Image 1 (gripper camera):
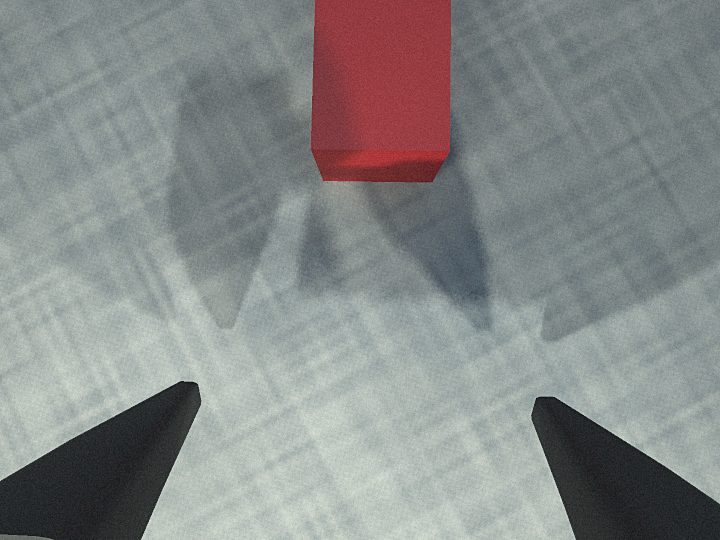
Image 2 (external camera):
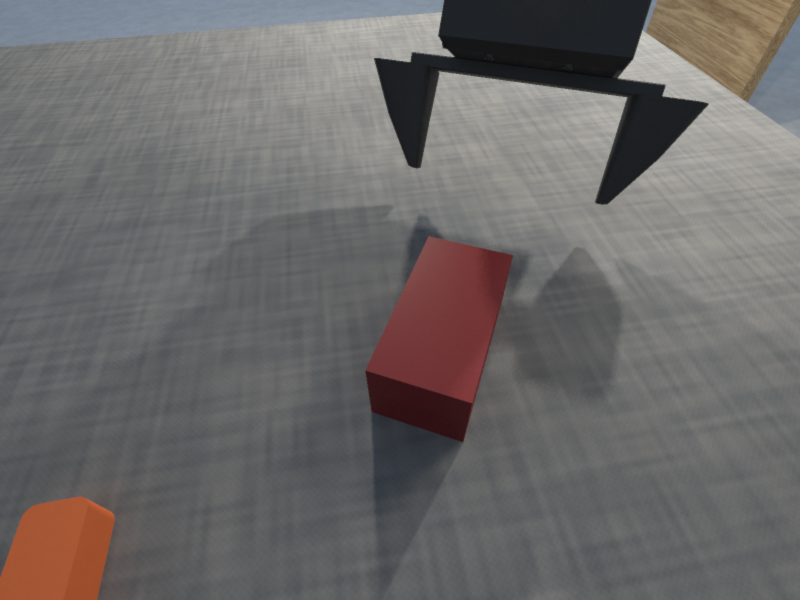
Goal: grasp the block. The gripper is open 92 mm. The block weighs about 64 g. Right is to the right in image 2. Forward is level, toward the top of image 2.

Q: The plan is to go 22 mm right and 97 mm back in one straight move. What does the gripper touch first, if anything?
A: The block
